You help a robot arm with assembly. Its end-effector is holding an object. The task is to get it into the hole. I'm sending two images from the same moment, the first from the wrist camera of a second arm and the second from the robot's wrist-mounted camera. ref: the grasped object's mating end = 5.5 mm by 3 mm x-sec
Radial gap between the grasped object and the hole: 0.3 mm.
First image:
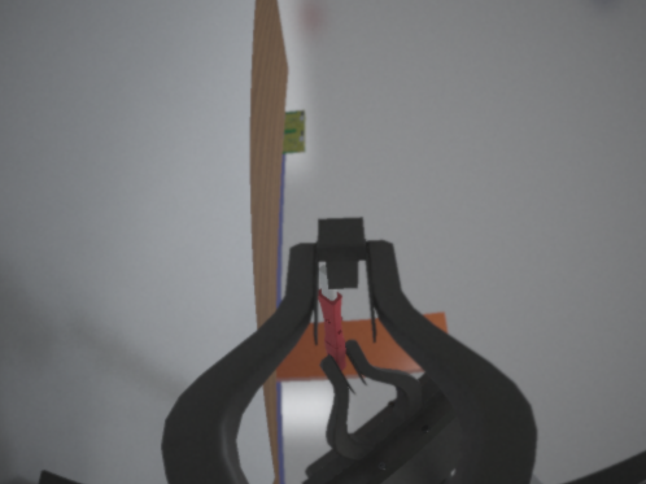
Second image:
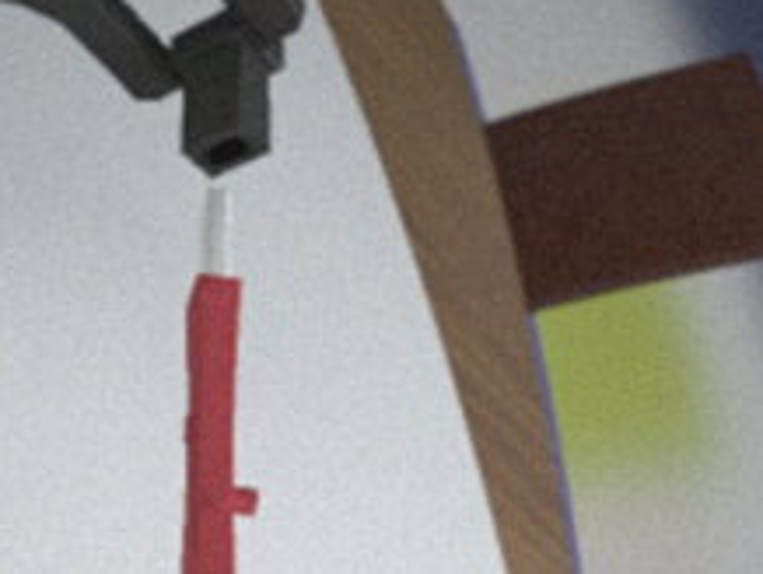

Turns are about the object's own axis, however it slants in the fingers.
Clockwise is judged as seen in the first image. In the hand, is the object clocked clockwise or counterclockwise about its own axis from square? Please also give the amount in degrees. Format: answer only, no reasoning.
Counterclockwise, 11.9 deg
